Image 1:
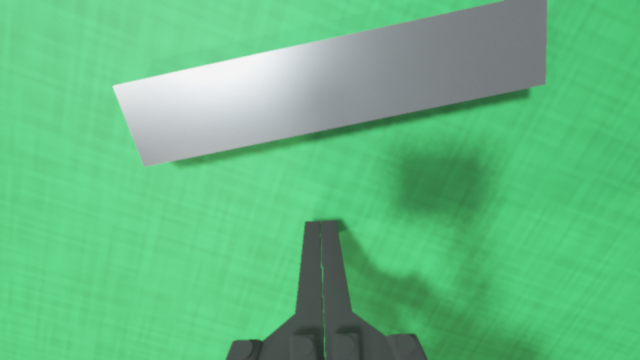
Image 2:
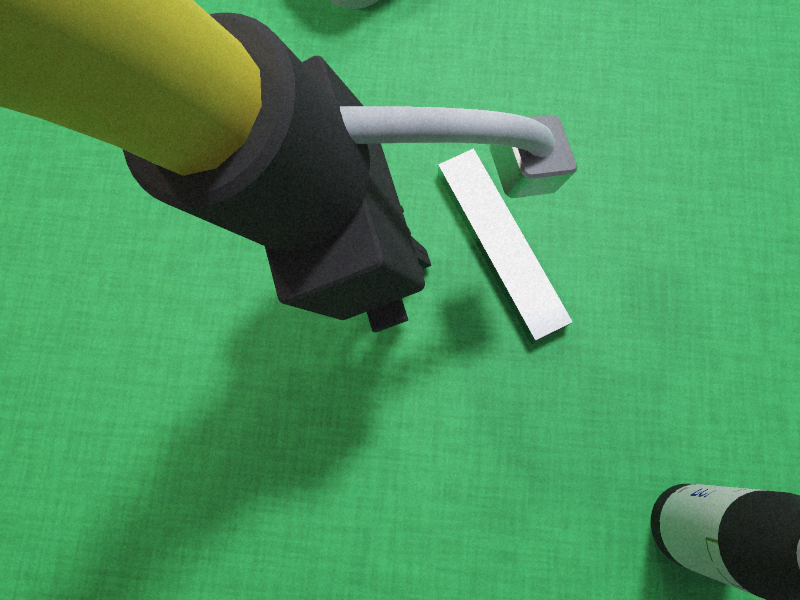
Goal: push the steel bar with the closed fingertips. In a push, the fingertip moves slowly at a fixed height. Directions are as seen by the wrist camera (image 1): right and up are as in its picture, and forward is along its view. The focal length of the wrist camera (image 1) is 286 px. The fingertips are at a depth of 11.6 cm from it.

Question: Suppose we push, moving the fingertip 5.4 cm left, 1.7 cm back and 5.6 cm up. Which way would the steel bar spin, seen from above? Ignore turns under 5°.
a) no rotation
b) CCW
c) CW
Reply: c
